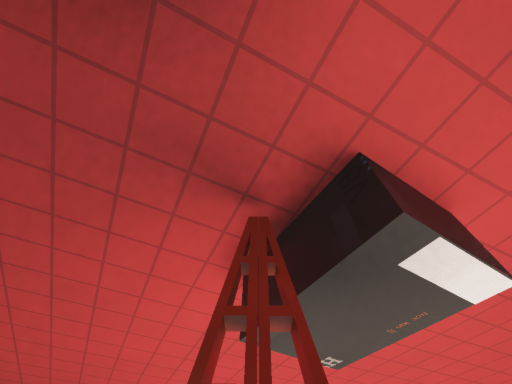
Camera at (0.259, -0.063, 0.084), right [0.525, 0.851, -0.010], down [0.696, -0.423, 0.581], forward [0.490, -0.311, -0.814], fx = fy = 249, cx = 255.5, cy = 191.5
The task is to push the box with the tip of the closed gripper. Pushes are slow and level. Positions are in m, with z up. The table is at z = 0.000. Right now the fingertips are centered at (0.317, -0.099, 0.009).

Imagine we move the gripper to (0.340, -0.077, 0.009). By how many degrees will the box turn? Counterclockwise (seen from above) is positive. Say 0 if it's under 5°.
-18
